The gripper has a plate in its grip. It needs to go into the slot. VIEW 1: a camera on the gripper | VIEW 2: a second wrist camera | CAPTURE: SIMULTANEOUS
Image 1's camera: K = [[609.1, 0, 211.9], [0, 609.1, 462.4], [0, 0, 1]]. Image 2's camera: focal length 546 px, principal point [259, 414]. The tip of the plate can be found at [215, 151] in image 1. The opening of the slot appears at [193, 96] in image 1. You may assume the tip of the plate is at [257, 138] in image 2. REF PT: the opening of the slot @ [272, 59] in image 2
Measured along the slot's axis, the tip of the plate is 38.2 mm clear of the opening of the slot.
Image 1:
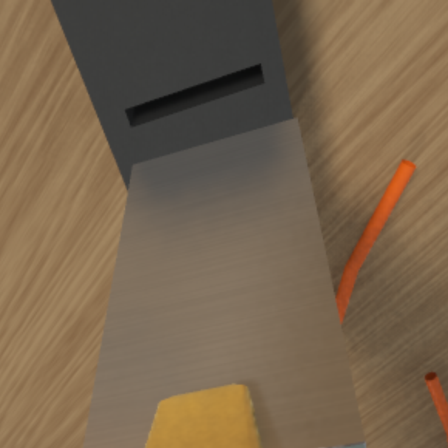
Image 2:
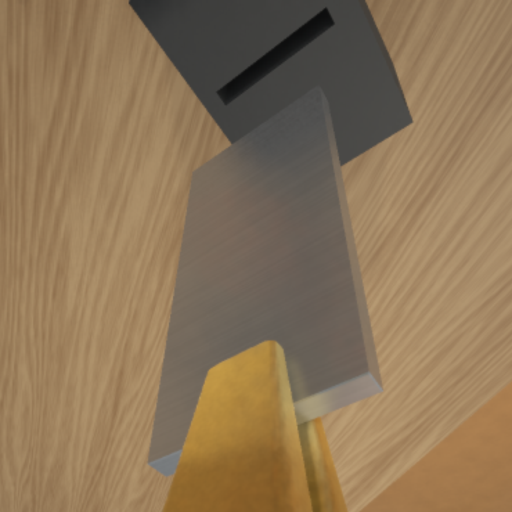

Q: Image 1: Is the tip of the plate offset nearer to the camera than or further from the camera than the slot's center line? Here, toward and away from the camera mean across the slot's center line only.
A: nearer
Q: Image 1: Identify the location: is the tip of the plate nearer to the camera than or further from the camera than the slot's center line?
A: nearer
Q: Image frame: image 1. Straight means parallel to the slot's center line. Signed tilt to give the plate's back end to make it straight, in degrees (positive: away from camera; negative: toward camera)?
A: -2°
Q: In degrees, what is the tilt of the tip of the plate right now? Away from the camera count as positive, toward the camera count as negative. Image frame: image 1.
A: -2°
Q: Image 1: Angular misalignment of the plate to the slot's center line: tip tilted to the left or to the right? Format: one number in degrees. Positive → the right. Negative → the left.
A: 1
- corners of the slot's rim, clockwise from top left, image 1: [124, 109], [260, 63], [264, 83], [131, 127]
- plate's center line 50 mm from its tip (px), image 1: [216, 289]
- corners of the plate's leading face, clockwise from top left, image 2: [192, 171], [318, 84], [328, 101], [203, 185]
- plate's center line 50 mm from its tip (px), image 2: [256, 261]
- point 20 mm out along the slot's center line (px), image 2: [273, 91]
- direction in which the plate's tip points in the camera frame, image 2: [0.00, -0.78, 0.63]
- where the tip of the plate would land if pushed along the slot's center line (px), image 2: [258, 71]
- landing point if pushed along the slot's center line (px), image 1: [212, 89]
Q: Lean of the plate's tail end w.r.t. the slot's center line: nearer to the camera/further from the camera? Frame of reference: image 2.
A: nearer
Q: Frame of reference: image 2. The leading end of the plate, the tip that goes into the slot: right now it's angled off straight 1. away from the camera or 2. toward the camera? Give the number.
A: 1
